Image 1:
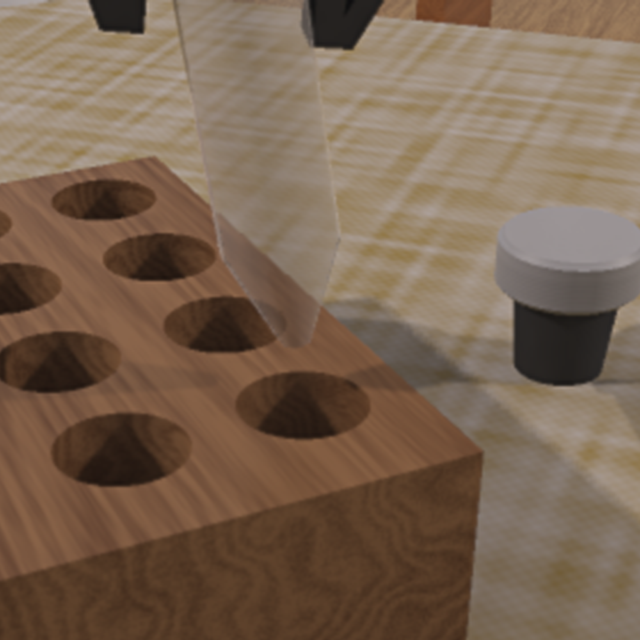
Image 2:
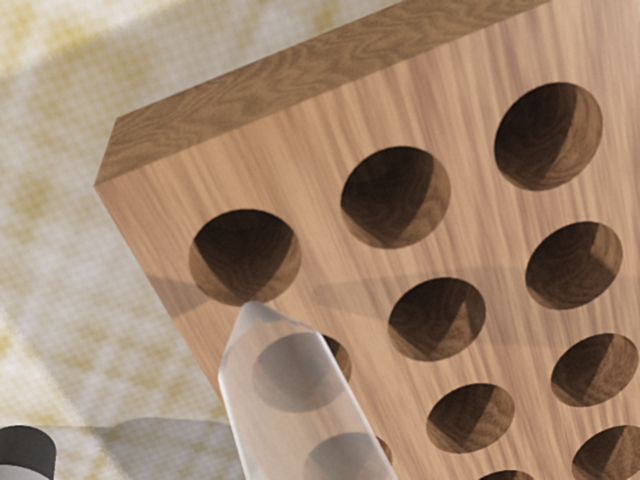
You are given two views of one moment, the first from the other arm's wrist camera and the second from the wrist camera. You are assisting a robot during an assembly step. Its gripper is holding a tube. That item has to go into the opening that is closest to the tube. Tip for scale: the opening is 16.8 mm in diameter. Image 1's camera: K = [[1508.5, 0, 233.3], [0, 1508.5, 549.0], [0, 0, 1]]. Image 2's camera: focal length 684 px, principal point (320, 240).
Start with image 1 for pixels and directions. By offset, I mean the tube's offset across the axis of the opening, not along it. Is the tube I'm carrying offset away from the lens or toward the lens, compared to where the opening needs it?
It's offset away from the lens.
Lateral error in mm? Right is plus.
-0.9 mm
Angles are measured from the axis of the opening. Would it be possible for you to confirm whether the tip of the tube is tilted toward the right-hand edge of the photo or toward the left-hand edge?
It is tilted toward the right-hand edge.
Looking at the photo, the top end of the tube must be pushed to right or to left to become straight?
right
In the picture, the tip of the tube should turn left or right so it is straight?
left
